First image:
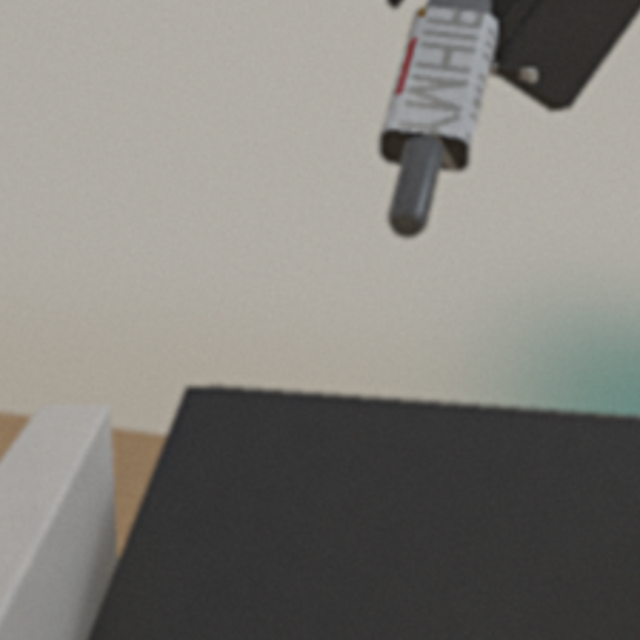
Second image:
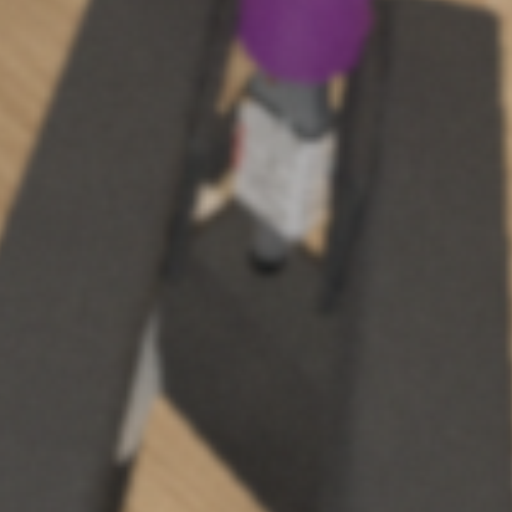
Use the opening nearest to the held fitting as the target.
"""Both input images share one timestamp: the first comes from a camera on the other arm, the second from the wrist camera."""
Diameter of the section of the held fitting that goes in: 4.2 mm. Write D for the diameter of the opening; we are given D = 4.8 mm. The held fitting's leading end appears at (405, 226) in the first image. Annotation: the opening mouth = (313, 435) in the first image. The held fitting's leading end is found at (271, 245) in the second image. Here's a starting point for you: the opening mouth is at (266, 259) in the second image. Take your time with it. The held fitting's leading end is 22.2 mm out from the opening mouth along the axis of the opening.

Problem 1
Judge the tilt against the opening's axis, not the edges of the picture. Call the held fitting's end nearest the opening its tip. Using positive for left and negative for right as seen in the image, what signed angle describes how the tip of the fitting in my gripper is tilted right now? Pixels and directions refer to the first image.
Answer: -2°
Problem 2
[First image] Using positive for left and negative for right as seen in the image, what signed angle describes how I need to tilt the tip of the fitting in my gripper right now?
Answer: 2°
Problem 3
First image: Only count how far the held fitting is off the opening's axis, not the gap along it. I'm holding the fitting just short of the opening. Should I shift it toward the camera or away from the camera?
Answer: I should shift it away from the camera.
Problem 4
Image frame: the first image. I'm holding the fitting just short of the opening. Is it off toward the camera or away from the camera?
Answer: It's off toward the camera.
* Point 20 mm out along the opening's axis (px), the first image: (360, 281)
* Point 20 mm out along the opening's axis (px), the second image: (280, 191)
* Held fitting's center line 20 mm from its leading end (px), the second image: (283, 163)
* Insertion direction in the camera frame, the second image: [-0.17, 0.48, 0.86]
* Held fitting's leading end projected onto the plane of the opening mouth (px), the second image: (257, 316)
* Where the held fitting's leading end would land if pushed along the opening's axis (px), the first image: (356, 396)
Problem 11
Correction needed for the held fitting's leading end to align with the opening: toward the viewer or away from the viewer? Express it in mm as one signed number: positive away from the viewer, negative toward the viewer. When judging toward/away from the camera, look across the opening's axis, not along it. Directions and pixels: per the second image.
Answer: 7.6
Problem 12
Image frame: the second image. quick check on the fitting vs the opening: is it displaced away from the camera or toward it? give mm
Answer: toward the camera, 7.6 mm
